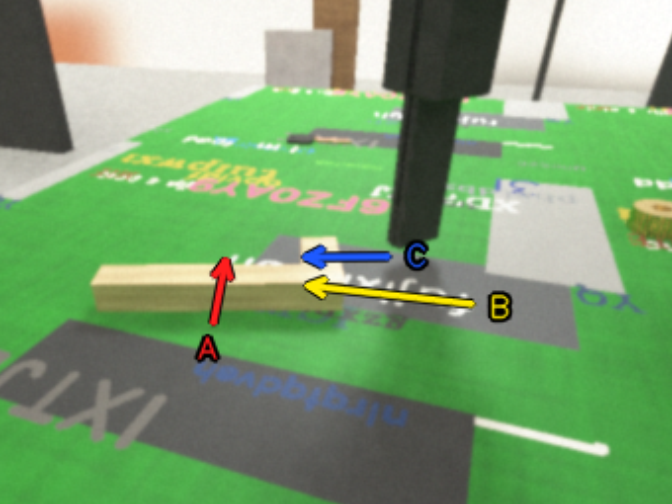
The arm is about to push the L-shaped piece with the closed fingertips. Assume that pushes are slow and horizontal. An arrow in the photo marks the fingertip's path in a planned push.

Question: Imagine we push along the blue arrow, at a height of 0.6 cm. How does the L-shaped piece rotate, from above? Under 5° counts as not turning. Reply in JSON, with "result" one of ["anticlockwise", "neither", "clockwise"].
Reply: {"result": "anticlockwise"}
